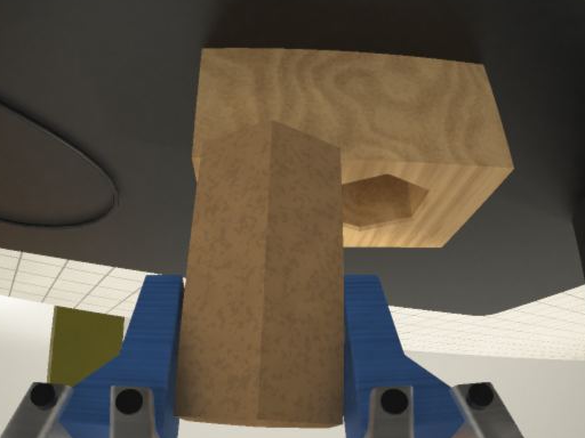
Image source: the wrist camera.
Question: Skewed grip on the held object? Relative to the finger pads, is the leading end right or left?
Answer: right
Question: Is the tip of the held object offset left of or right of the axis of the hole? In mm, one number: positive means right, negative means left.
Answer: -25.5
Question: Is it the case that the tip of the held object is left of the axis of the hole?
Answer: yes
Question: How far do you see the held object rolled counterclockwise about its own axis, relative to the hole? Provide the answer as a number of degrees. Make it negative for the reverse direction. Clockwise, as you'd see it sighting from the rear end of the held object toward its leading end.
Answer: 1
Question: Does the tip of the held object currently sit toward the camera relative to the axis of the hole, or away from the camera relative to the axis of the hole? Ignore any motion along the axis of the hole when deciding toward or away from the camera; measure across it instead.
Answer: toward
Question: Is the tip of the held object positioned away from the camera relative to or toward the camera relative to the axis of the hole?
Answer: toward
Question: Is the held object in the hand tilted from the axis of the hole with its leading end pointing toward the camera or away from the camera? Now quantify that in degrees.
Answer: away, 2°
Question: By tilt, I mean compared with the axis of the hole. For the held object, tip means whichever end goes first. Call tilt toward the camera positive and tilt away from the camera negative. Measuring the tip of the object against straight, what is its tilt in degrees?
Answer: -2°
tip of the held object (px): x=270, y=165
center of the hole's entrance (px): x=371, y=205
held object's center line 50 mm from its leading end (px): x=260, y=383
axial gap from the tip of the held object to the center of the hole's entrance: 2.6 mm
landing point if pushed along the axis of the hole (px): x=270, y=156
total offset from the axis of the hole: 39.5 mm
